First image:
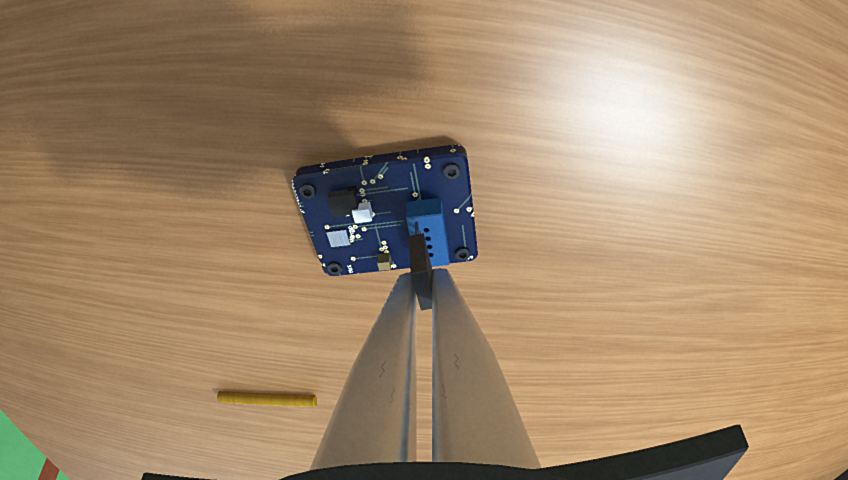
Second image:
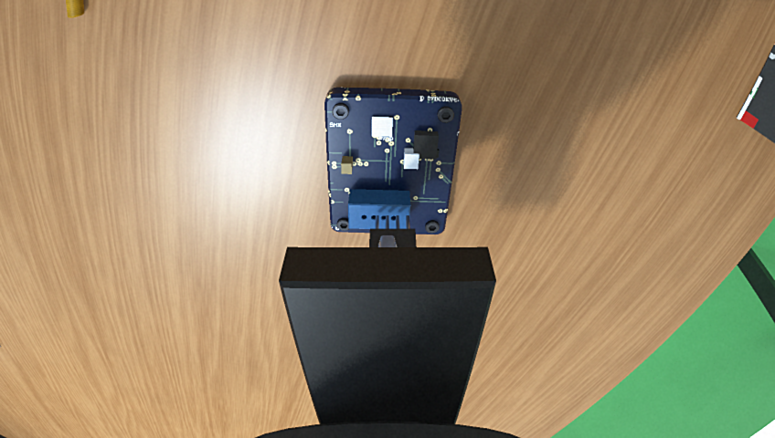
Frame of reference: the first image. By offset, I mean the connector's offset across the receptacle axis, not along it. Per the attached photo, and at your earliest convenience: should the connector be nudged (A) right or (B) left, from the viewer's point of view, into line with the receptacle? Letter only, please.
A

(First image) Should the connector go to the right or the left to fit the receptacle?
It should go to the right.

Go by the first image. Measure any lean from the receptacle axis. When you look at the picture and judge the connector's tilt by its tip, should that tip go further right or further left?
The tip should go further right.

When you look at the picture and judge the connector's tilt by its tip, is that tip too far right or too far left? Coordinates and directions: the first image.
The tip is too far left.

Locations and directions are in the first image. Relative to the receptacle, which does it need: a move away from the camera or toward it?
away

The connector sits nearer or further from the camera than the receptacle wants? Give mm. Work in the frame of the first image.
Nearer, 4 mm.
